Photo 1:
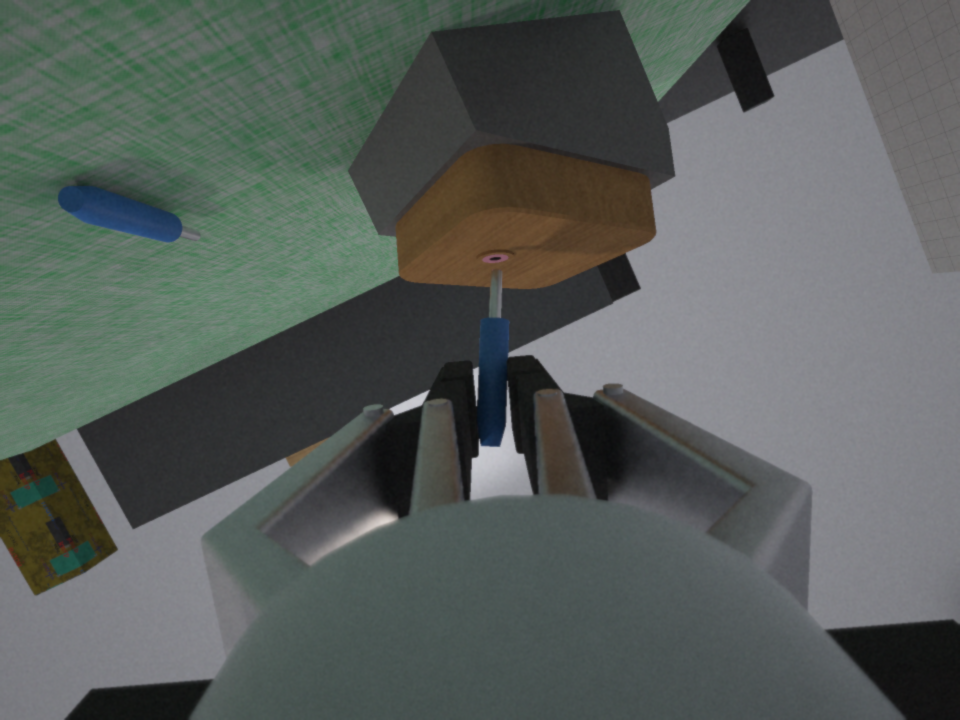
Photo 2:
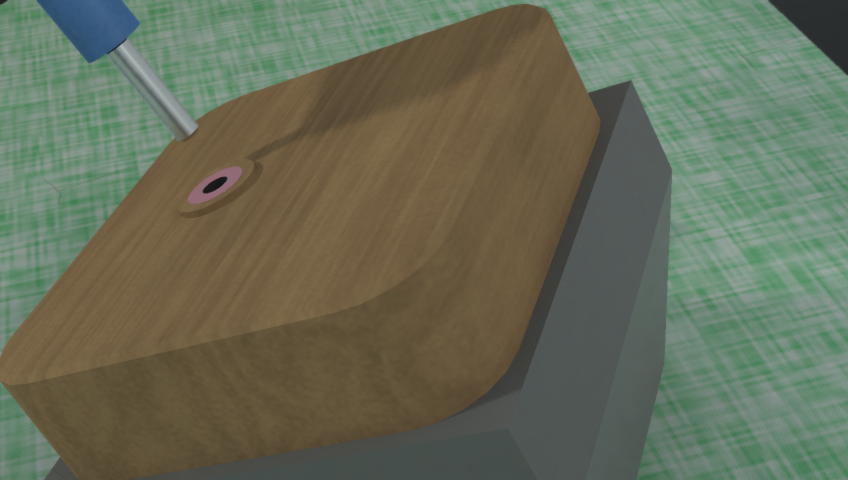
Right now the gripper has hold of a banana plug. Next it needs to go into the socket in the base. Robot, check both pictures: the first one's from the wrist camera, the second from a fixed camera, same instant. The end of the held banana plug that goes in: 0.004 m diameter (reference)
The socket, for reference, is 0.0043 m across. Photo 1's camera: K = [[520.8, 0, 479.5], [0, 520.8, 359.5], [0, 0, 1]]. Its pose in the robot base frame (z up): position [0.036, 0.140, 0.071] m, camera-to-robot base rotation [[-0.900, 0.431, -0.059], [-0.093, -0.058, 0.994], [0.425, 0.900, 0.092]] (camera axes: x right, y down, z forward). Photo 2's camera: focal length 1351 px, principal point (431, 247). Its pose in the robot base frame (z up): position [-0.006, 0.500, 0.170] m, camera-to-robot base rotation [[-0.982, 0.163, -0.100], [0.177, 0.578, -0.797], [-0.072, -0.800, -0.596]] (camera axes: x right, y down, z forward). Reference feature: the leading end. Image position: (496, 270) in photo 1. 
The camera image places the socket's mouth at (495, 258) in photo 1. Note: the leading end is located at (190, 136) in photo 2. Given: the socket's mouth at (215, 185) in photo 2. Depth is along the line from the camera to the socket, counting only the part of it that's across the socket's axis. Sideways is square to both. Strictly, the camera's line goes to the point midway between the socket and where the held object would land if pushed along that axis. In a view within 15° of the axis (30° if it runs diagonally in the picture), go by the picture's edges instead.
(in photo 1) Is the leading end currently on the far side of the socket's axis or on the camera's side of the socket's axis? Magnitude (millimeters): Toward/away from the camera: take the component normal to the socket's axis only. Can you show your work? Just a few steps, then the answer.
Photo 1: leading end at (496, 270), socket at (495, 258)
Photo 2: leading end at (190, 136), socket at (215, 185)
Let g be the gap along the axis, d the offset away from photo 1's camera, and s the offset to the right in photo 1
s ≈ 0.1 mm
In photo 1 it looks 3.9 mm out along the axis: 0.95 g + 0.3 d = 3.9
In photo 2 it looks 8.3 mm out along the axis: 0.95 g - 0.32 d - 0.04 s = 8.3
Solving: g = 6.3 mm, d = -7.1 mm
Answer: 7.1 mm to the camera's side
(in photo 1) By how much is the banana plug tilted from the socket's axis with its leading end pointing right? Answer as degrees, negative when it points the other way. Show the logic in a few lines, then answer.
Leading end at (496, 270)
50 mm back along its center line: (491, 416)
If it were straight, that would be at (510, 416)
The difference has a component of 18.7 px left
At about 3.05 px/mm, that's 18.7 / 3.05 = 6.1 mm
Its tail end leans asin(6.1 / 50) = 7° that way, so its leading end points right
Answer: 7
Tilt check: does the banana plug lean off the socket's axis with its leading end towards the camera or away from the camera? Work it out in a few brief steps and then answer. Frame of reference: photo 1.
If it were straight, the banana plug would be seen about 74° from end-on
It's seen about 70° from end-on
Its tail end leans 74 - 70 = 4° towards the camera, so its leading end points away from the camera
Answer: Away
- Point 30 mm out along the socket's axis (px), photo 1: (503, 341)
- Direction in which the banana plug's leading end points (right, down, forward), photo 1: [0.04, -0.98, 0.18]
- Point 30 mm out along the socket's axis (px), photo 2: (105, 14)
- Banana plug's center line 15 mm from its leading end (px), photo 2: (127, 58)
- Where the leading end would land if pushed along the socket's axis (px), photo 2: (211, 169)
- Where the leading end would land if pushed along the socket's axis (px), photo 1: (494, 252)
